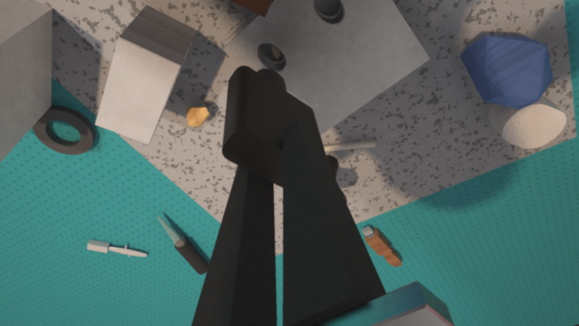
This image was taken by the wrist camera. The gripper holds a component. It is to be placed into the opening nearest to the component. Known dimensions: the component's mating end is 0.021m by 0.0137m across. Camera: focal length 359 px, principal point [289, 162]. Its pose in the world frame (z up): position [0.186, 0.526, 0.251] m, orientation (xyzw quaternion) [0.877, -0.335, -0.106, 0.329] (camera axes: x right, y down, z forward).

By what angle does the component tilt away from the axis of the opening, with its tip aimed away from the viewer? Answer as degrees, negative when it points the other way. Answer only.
+2.4

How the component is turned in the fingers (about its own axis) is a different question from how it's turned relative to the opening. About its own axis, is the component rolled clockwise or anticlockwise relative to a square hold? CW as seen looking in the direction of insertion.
anticlockwise

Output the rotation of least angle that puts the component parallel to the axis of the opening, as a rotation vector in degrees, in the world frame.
[0, -4, 0]

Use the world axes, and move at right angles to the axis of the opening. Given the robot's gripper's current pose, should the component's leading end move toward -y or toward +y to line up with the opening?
+y

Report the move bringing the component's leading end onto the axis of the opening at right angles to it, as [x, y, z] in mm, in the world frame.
[4.6, 3.9, 0.0]

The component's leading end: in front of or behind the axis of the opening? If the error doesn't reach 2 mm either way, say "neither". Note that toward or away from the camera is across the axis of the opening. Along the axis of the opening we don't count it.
behind

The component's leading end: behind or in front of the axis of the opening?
behind

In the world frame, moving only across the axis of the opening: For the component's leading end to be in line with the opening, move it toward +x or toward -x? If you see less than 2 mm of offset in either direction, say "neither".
+x

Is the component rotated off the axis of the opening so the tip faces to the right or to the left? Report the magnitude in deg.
3.2° left

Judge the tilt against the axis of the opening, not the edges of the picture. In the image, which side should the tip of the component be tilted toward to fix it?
Right

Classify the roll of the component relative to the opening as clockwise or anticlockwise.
anticlockwise

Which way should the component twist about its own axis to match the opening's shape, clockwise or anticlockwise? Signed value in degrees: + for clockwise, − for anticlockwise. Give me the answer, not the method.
+11.2

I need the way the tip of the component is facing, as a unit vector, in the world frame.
[-0.07, 0.01, -1.00]

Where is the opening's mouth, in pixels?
[271, 57]

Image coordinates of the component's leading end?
[270, 80]

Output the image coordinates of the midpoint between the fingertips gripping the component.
[278, 150]

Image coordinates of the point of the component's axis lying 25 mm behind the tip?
[272, 99]

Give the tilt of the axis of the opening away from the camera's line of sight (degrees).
24.1

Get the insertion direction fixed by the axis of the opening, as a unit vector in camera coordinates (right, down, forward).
[-0.03, -0.65, 0.76]

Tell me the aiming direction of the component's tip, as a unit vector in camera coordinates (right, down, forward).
[-0.09, -0.61, 0.78]

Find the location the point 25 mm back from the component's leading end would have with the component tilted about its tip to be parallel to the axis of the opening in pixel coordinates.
[270, 100]

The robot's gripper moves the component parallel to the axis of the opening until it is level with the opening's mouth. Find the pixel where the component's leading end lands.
[270, 66]
